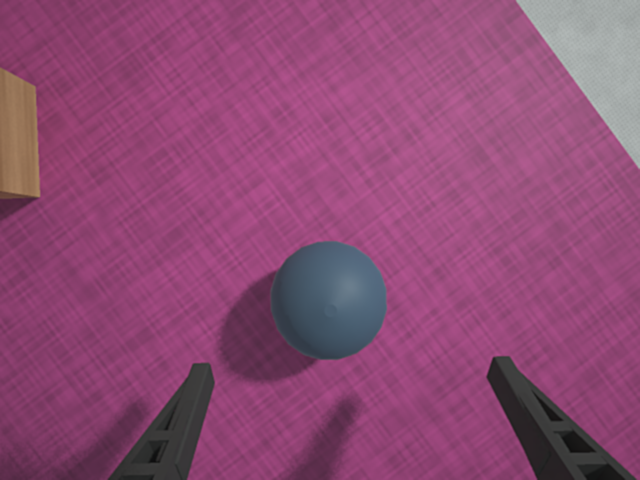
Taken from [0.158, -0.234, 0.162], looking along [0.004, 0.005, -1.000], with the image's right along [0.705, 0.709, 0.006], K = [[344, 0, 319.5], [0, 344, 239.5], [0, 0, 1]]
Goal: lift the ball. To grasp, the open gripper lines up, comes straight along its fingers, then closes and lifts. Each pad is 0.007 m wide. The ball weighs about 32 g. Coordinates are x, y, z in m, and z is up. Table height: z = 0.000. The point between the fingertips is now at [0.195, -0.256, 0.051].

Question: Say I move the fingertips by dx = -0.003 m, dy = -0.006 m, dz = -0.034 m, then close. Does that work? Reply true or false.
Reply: false
